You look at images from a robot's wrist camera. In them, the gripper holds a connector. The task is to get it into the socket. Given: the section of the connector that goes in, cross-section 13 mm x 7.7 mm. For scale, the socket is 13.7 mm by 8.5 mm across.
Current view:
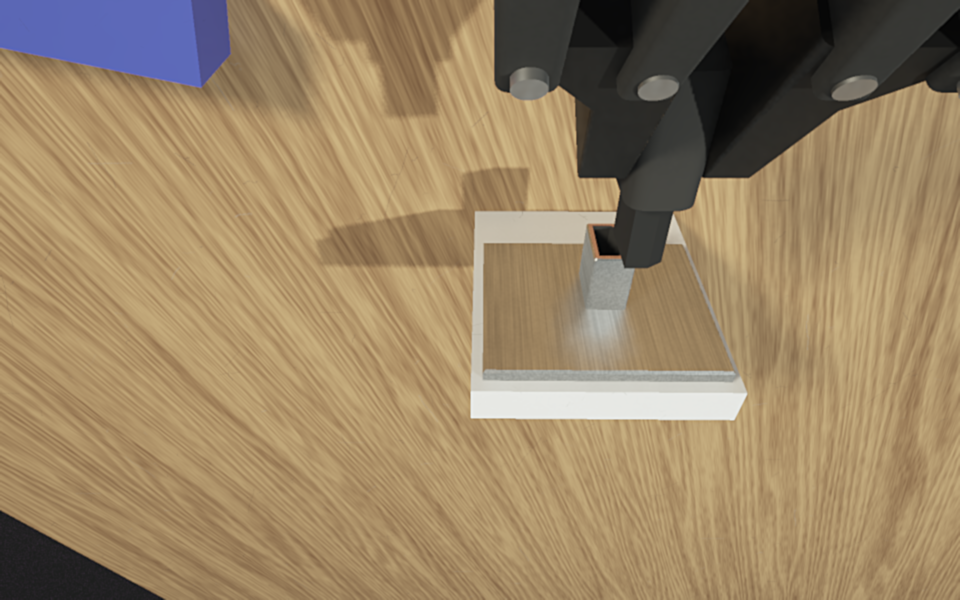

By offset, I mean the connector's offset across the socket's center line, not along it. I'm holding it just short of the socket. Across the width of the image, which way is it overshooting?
To the right.
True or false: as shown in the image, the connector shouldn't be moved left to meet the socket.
False
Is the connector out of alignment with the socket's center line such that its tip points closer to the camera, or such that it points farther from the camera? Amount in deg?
1° closer
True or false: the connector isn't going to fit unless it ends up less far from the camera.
False
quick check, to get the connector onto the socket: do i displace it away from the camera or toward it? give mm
away from the camera, 30.8 mm
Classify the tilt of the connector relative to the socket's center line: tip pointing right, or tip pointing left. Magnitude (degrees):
1° right
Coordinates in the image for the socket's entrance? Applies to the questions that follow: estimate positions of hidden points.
[611, 240]
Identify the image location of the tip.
[637, 249]
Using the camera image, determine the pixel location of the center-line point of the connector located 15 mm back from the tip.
[650, 185]
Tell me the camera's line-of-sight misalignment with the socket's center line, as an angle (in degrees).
54
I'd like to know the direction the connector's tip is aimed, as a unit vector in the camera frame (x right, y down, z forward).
[0.01, 0.75, 0.66]
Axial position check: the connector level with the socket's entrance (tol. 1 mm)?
no
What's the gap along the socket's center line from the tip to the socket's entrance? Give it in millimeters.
21.2 mm
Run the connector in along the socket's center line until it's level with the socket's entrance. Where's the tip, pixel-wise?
[619, 322]
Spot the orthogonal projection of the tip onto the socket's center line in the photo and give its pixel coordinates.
[624, 171]
